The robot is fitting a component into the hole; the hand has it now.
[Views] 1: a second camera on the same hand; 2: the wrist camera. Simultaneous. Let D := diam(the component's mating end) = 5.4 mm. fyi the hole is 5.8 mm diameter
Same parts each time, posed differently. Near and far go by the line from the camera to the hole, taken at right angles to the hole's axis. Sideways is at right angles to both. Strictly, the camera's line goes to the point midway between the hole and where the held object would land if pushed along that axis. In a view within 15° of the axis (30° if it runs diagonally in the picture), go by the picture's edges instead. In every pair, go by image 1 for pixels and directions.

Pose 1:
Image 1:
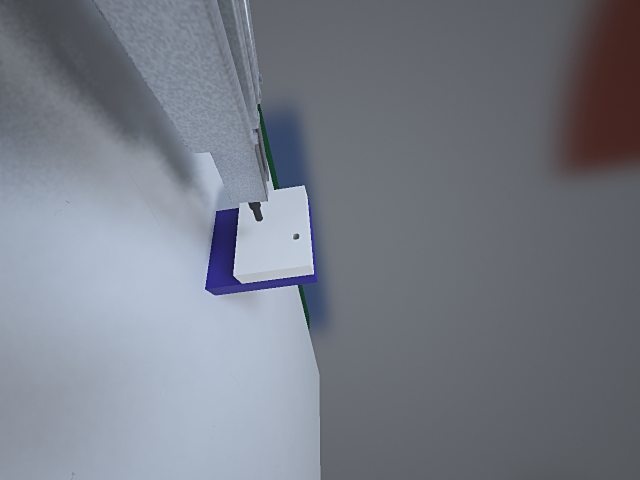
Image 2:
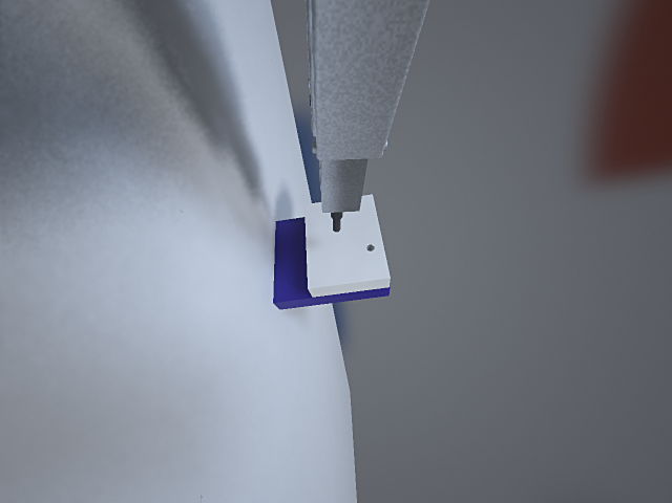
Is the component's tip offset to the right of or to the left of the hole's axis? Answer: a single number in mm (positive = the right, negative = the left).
-19

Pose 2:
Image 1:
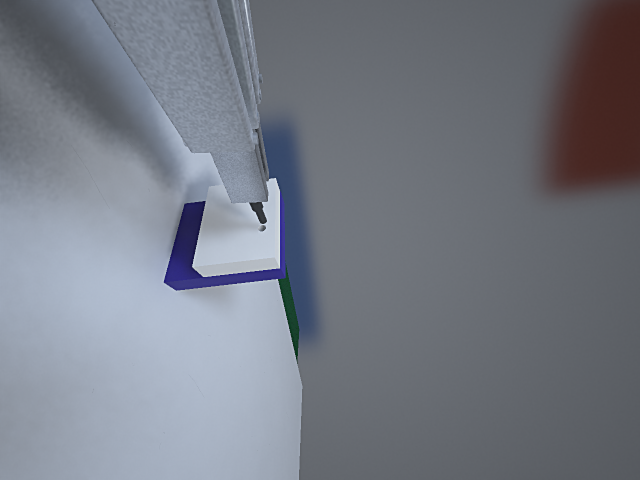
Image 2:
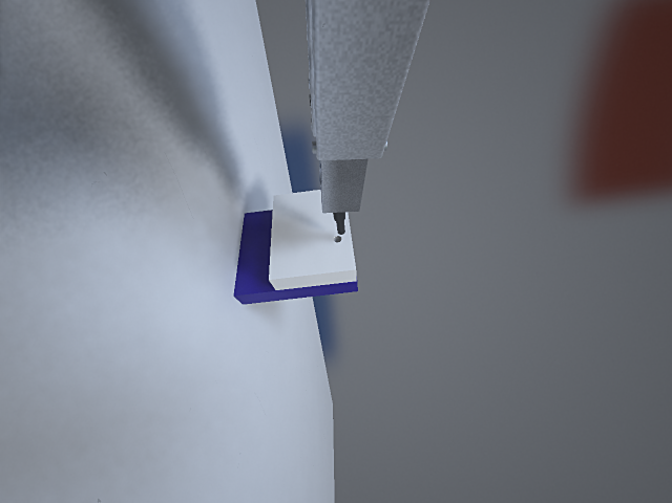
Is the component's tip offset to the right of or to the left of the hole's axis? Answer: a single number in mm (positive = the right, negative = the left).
3
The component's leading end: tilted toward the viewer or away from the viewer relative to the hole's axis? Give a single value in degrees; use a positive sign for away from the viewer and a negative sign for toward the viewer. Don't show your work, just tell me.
-3

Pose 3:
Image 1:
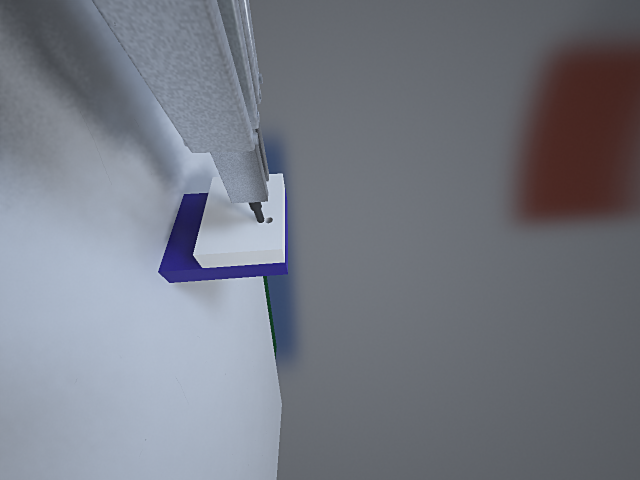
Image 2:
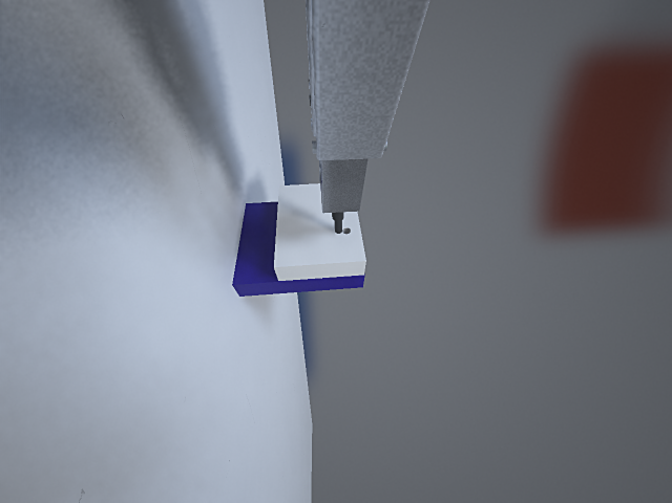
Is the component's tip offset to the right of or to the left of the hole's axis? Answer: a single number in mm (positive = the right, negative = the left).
-5
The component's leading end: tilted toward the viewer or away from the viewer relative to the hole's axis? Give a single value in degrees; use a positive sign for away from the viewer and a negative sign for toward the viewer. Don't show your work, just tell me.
1

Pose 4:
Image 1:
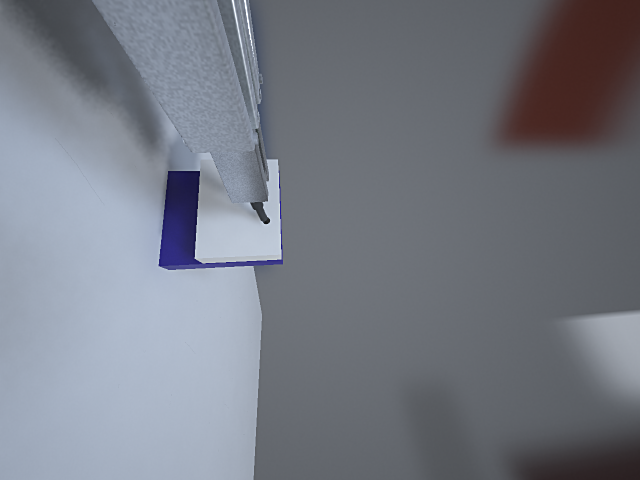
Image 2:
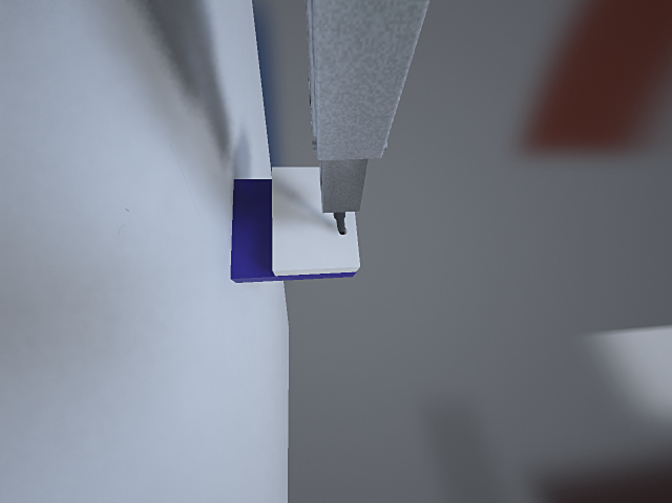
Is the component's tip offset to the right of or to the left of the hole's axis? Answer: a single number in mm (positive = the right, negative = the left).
-1
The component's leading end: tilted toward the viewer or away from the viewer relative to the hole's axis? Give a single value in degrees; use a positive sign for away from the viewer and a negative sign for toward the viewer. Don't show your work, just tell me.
-19

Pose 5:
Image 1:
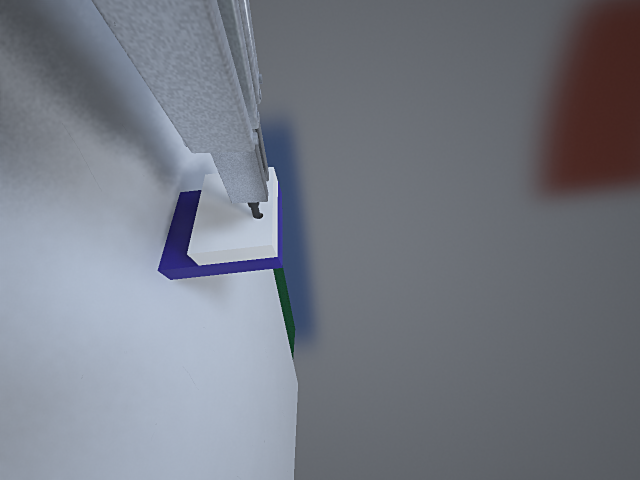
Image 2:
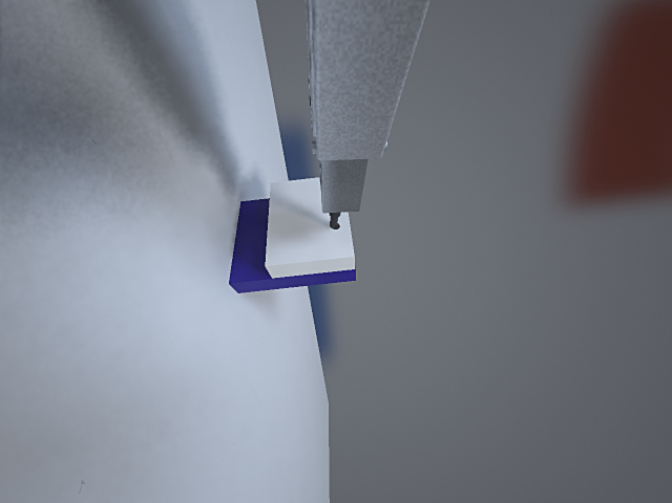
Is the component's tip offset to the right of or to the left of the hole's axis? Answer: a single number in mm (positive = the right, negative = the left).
-2
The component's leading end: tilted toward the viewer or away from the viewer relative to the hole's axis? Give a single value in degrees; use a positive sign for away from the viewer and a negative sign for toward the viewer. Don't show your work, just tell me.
7
